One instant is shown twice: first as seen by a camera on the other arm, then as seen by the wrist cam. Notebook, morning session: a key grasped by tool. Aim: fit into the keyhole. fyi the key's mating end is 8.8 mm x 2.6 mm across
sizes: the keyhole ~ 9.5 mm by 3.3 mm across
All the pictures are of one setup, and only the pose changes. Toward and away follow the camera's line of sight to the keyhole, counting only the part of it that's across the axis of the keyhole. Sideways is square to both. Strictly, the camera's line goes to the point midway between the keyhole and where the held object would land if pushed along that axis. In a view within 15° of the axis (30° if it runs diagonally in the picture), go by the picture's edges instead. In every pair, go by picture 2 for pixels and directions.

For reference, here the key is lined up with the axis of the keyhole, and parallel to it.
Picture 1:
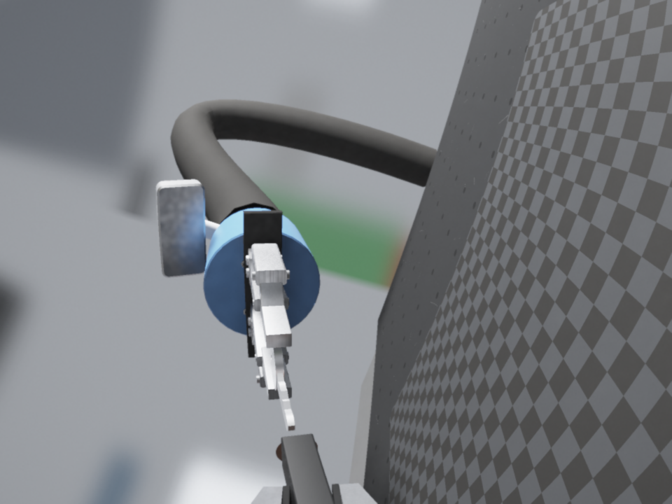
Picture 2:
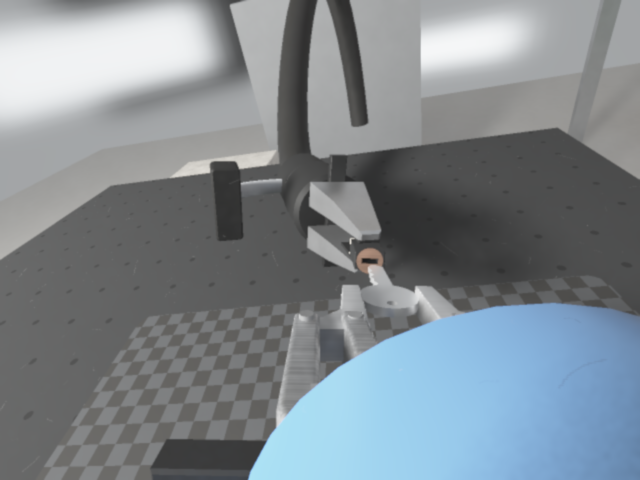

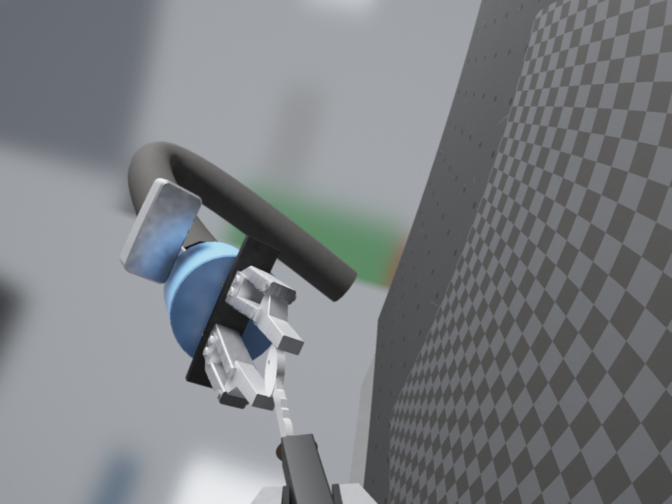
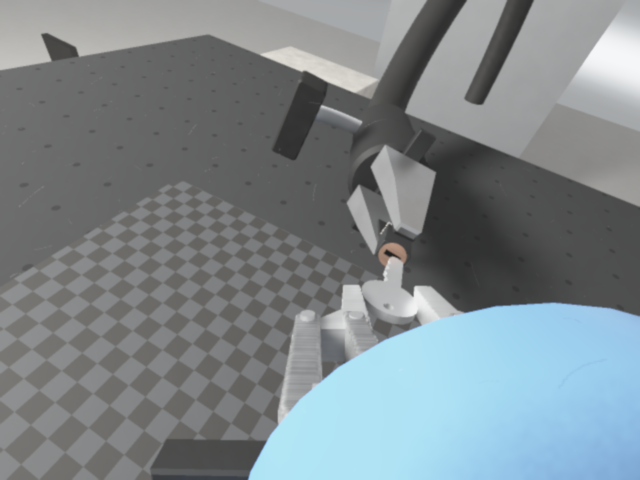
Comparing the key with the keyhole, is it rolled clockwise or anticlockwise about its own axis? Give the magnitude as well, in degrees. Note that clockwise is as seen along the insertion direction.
13° anticlockwise

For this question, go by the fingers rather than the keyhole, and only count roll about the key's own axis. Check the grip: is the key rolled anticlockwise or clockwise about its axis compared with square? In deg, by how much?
14° clockwise

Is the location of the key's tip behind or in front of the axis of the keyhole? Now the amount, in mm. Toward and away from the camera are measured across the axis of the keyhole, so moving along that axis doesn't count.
1.2 mm in front

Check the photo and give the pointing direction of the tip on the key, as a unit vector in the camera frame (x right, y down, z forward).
[0.27, -0.35, 0.90]

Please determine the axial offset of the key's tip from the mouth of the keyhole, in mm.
7.2

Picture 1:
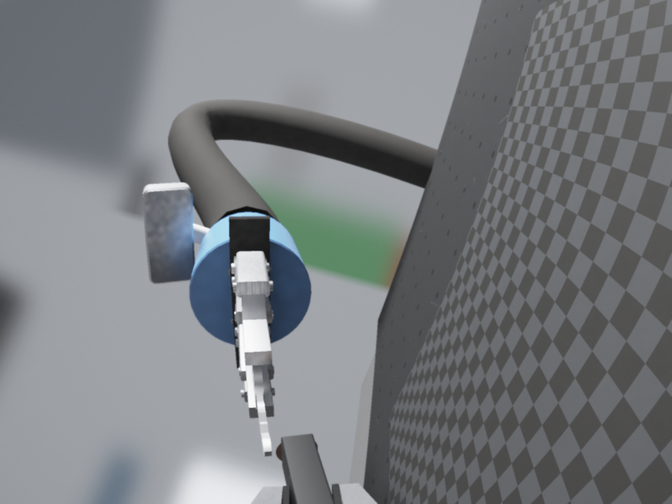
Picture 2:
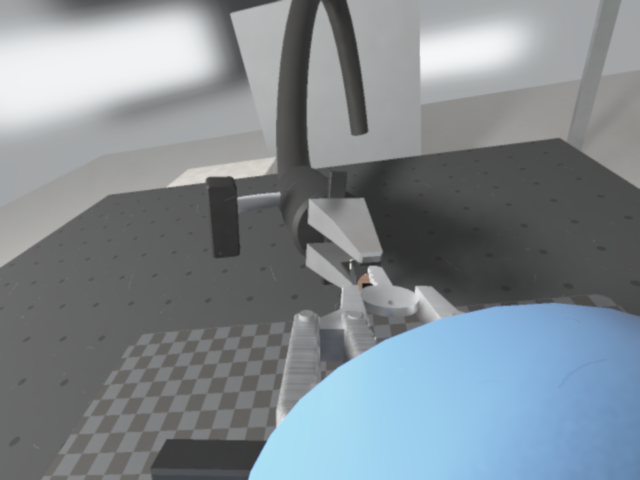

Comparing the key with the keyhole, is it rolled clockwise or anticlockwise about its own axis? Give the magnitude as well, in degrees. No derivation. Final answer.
0°

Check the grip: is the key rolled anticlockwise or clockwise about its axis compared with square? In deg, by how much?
0°

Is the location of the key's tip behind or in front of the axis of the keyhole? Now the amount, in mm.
8.9 mm in front

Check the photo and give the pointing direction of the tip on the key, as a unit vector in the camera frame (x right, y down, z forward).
[0.01, -0.22, 0.97]

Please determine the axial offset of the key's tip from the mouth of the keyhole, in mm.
0.2
